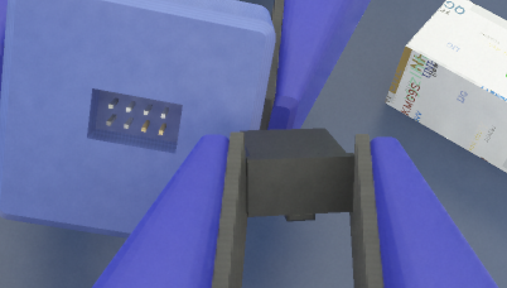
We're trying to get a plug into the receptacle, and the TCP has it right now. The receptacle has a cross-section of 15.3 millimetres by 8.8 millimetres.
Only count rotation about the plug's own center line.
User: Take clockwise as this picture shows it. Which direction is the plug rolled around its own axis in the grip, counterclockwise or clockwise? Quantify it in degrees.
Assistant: 0°

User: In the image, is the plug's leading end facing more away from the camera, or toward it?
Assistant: Away
